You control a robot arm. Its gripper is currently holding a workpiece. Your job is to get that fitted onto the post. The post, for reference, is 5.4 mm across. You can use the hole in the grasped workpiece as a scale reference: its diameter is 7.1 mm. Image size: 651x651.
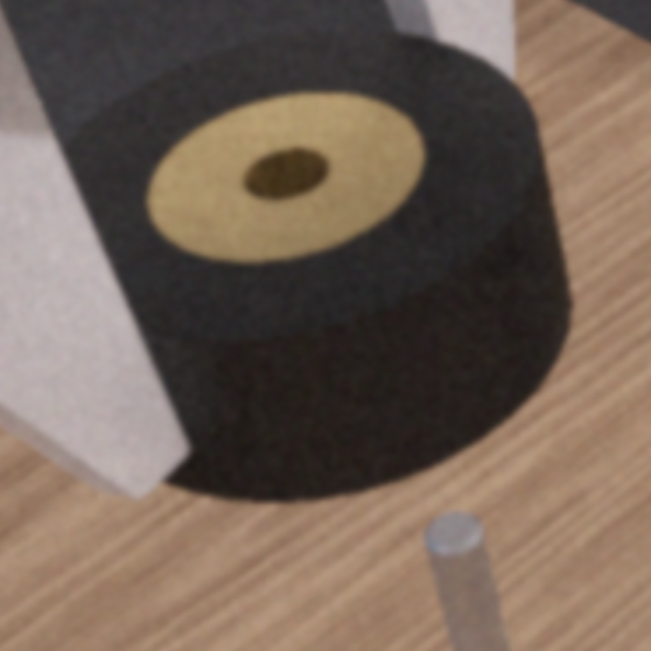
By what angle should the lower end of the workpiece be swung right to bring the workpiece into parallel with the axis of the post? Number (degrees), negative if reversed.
-1
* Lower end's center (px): (333, 341)
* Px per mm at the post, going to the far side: 7.8
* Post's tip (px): (452, 528)
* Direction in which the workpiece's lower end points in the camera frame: [0.09, 0.75, 0.65]
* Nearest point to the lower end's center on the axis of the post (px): (406, 334)
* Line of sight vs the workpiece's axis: 52°
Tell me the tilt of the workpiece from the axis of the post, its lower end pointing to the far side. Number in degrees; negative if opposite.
-2
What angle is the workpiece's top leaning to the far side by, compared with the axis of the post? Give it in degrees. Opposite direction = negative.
+2
